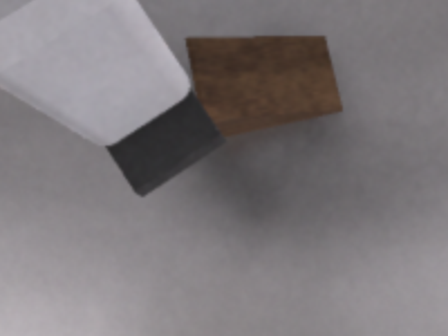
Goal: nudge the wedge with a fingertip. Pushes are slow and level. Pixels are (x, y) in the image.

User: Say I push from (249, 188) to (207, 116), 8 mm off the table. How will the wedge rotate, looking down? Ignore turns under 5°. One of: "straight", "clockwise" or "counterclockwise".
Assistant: clockwise
